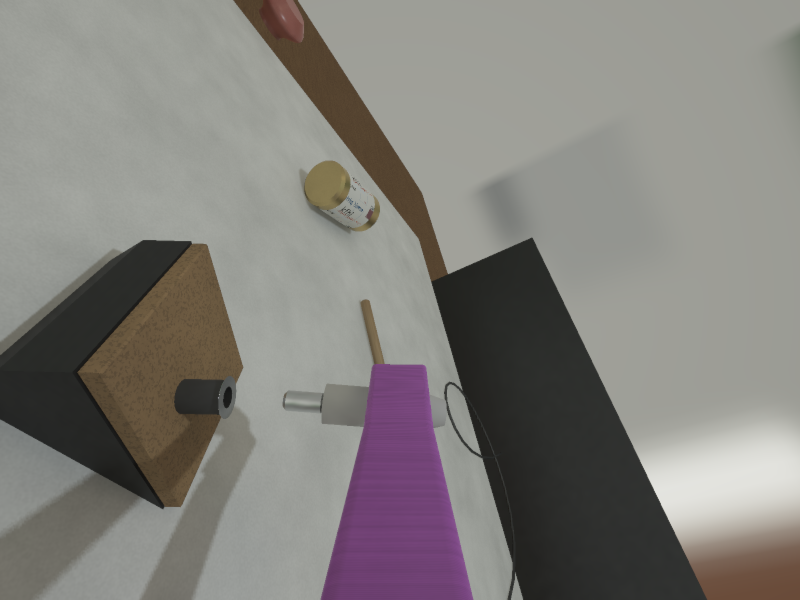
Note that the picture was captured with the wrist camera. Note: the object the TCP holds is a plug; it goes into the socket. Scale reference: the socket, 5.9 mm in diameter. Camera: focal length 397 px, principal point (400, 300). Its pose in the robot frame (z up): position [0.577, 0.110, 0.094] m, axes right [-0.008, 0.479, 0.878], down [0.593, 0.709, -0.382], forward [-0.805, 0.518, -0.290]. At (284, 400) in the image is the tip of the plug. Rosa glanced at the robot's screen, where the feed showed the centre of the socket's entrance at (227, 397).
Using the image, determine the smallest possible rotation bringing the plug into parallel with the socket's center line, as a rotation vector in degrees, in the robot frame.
[4, -1, 0]

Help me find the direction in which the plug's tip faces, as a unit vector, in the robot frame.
[-0.01, -0.56, -0.83]

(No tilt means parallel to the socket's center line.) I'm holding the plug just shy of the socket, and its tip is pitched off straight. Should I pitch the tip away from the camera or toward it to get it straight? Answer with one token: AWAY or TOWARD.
AWAY

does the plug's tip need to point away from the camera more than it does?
yes

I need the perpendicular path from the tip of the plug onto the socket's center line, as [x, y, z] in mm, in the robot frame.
[-0.7, 0.1, -0.1]

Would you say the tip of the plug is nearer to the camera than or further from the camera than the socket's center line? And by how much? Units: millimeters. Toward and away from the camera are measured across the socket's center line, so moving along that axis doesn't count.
Nearer, 0.5 mm

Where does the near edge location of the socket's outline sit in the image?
(223, 397)

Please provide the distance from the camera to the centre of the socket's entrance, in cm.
12.2 cm

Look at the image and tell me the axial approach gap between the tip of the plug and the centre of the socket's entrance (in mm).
15.7 mm

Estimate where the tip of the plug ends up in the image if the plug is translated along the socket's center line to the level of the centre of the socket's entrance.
(226, 398)

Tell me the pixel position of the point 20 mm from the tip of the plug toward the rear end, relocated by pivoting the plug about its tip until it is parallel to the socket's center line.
(357, 401)

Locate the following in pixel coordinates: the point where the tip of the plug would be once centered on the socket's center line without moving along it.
(285, 398)
